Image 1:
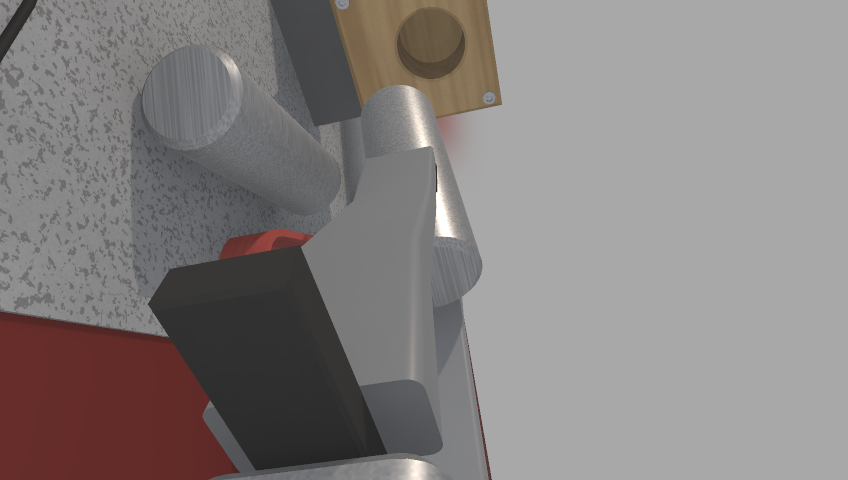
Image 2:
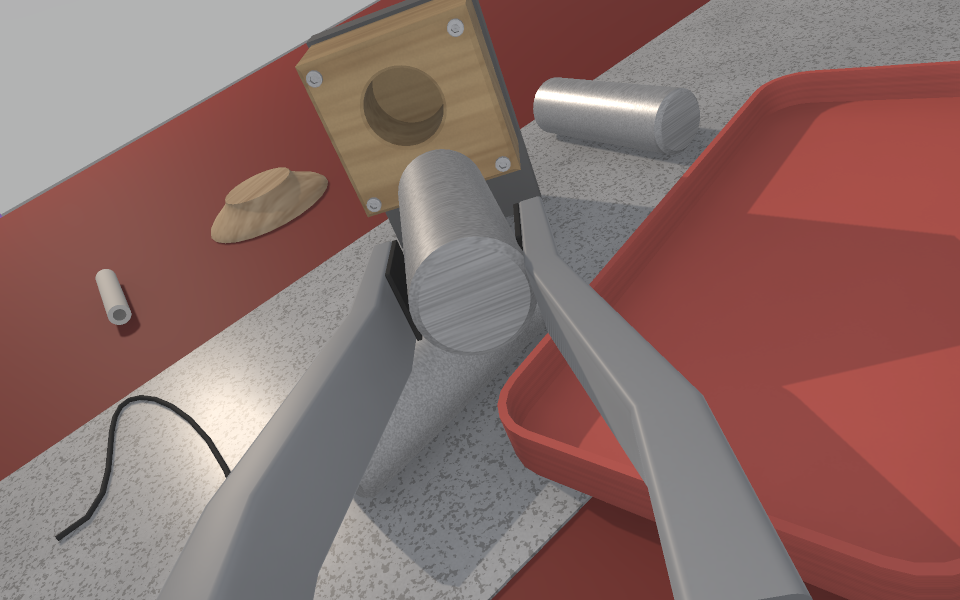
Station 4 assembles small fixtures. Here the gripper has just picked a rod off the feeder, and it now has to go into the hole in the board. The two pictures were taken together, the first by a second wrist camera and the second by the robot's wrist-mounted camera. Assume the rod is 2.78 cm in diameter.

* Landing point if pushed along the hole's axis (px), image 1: (400, 79)
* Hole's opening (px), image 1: (431, 46)
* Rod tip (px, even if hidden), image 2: (441, 190)
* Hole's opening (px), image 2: (403, 109)
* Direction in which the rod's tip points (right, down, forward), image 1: [-0.14, -0.68, 0.72]
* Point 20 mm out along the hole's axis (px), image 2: (397, 129)
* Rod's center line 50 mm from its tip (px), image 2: (457, 244)
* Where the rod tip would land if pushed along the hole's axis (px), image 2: (447, 139)
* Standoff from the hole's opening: 43.1 mm
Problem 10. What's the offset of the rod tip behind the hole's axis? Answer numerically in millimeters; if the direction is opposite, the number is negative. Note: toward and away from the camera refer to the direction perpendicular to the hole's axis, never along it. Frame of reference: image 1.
+15.2
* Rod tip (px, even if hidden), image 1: (396, 116)
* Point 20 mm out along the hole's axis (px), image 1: (431, 59)
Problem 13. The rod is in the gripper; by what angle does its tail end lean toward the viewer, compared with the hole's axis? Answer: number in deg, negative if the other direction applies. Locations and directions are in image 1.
-9
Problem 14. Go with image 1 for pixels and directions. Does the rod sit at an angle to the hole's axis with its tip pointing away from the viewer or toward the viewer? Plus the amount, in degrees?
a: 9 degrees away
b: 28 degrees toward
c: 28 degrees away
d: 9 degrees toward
d
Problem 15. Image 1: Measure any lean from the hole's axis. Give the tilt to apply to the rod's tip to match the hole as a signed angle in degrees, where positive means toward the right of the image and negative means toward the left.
+10°
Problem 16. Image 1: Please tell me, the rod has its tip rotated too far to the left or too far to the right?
Too far to the left.
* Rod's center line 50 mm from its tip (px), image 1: (415, 197)
